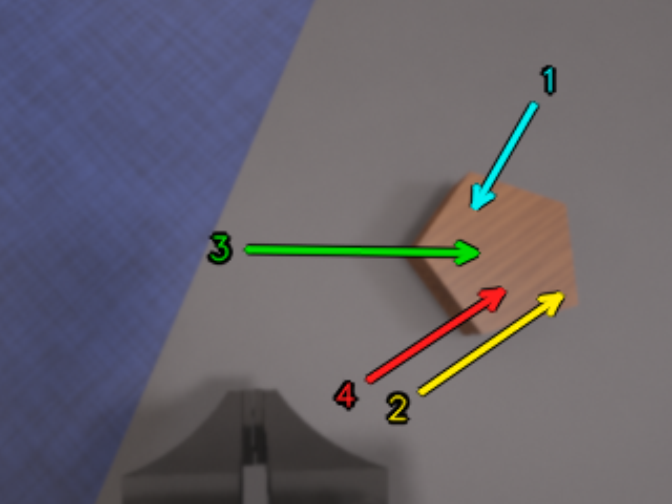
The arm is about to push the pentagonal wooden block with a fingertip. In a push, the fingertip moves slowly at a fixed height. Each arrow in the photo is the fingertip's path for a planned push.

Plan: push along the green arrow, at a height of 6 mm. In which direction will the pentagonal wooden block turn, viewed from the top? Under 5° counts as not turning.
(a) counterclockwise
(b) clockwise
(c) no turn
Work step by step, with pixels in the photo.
The push goes from [248, 249] to [475, 253].
In the photo, it goes mostly right.
The center of mass is at [491, 255].
The push's line passes through the center of mass.
Pushing right, through the center of mass, slides it with almost no turn.
Answer: c
